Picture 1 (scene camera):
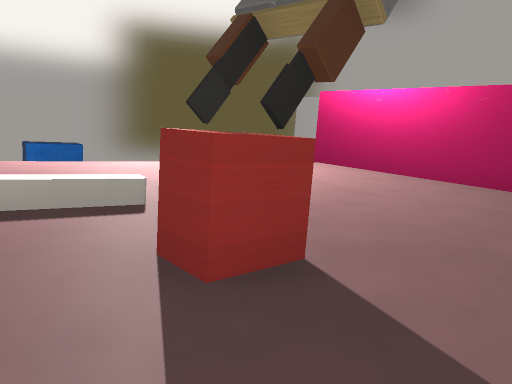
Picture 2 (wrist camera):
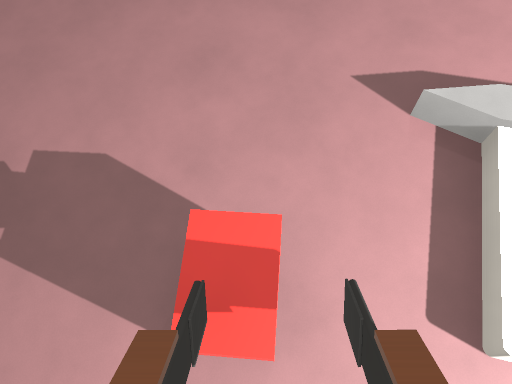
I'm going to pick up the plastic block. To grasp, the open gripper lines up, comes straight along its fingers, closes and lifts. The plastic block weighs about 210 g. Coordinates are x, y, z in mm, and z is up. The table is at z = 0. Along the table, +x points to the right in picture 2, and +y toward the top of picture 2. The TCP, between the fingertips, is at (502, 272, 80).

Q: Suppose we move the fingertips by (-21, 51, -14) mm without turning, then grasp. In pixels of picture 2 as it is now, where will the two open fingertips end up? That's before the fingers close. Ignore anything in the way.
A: (177, 209) and (291, 207)

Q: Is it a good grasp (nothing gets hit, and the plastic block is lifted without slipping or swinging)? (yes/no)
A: yes

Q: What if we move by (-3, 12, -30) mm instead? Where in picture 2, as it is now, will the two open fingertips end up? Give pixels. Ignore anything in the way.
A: (211, 286) and (327, 286)

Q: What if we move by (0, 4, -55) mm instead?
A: (222, 308) and (328, 307)

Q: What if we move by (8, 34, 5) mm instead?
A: (225, 225) and (356, 223)

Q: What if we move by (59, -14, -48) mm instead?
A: (325, 339) and (441, 339)
